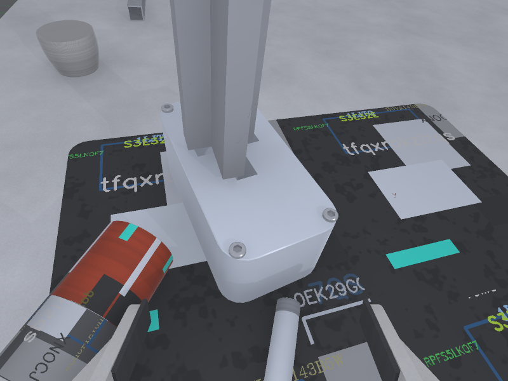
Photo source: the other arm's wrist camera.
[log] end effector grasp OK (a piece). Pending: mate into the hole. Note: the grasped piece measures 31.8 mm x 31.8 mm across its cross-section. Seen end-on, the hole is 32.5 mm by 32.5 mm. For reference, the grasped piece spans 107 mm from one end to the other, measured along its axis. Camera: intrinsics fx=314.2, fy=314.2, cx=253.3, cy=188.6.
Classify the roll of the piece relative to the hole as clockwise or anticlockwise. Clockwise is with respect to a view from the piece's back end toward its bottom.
Clockwise
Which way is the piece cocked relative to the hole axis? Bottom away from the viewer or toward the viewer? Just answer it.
Away
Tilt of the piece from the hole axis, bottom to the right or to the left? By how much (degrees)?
Left, 1 deg
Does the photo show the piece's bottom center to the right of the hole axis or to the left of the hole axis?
Left
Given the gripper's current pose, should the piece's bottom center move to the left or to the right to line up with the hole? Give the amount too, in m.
Right, 0.0044 m
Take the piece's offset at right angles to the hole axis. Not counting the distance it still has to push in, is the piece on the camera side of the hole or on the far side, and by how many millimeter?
On the camera side, 2.1 mm.
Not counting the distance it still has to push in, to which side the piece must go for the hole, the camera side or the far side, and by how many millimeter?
To the far side, 2.1 mm.
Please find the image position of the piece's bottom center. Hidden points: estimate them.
(224, 152)
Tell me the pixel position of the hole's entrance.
(233, 154)
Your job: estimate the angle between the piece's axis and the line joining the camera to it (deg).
44 deg
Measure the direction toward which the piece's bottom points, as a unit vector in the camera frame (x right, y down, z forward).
[-0.10, 0.61, 0.79]
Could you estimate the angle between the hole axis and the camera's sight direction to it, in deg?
47 deg
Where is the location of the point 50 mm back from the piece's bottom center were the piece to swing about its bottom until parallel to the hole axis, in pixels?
(224, 45)
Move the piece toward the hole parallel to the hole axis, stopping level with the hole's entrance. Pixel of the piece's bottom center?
(224, 157)
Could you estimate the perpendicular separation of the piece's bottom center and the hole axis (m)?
0.0048 m
